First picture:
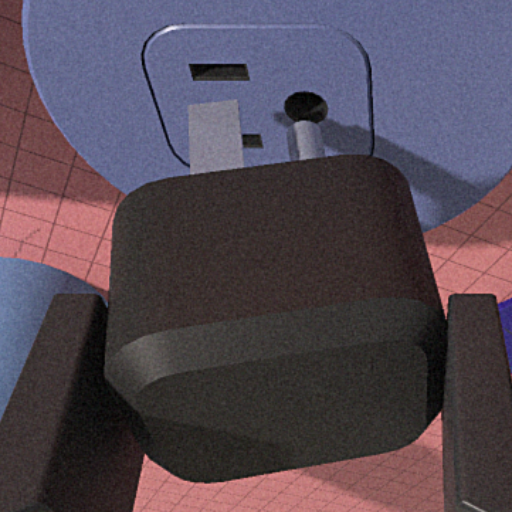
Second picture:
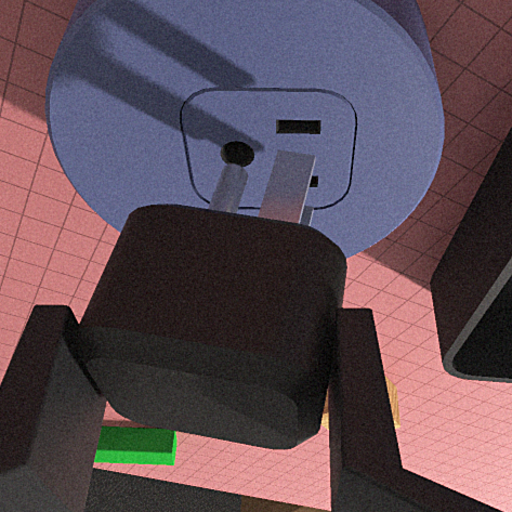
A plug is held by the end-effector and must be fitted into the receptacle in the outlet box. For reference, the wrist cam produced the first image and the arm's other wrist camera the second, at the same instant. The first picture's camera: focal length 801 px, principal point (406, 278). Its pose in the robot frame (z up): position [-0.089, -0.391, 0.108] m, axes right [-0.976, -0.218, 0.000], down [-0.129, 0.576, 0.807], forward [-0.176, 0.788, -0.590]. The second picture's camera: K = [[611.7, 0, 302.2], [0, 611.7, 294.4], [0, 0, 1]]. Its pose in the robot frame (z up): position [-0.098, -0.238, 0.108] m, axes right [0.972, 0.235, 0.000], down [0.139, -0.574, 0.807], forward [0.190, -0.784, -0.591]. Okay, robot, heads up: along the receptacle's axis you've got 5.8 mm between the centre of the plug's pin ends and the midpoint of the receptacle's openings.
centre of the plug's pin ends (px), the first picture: (260, 137)
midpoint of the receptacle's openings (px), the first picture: (264, 108)
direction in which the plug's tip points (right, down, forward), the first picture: [-0.19, -0.76, 0.62]
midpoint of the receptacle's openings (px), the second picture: (269, 154)
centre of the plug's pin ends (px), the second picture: (268, 176)
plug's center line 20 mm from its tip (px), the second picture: (240, 267)
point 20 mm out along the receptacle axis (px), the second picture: (265, 237)
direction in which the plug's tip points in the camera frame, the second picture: [0.19, -0.82, 0.54]
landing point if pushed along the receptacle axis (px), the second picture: (269, 154)
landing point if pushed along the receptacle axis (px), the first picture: (265, 108)
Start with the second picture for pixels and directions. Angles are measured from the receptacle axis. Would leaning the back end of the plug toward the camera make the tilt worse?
No
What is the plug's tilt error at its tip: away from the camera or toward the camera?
The tip is off by 4° toward the camera.
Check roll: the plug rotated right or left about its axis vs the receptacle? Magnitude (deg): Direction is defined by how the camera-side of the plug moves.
0°
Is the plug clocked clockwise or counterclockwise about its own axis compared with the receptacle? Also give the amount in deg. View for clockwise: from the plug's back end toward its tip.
0°
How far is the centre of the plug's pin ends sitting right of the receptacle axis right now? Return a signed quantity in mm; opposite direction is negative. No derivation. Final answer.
0
